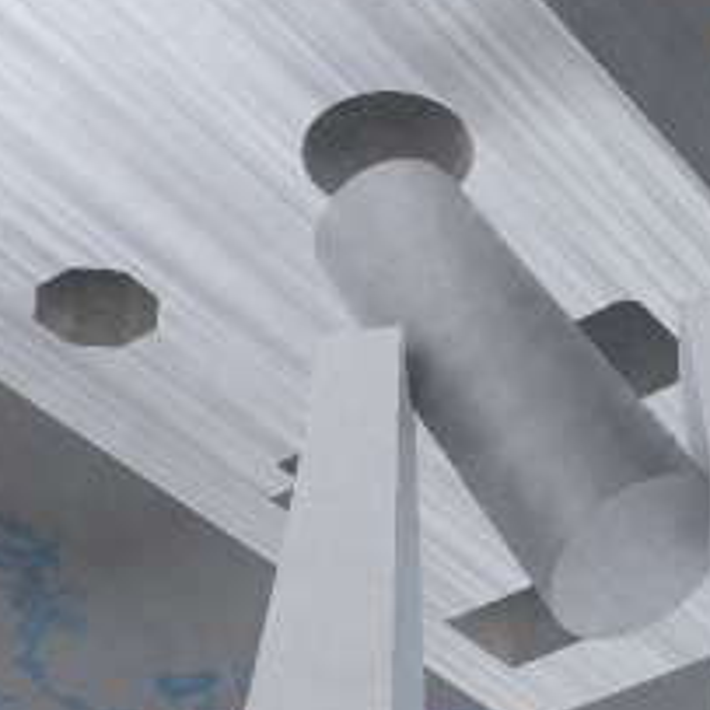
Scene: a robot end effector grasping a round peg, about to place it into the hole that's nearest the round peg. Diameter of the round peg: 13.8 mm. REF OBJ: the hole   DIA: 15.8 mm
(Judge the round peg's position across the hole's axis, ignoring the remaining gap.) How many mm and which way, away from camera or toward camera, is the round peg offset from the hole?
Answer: 1.9 mm toward the camera.
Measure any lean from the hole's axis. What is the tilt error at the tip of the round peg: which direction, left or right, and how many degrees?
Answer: Left, 23°
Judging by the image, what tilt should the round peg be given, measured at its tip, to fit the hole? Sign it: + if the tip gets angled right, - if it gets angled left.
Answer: 23°
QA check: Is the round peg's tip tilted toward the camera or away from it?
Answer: The tip is tilted 14° away from the camera.
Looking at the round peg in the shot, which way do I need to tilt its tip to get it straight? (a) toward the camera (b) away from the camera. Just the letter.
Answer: a
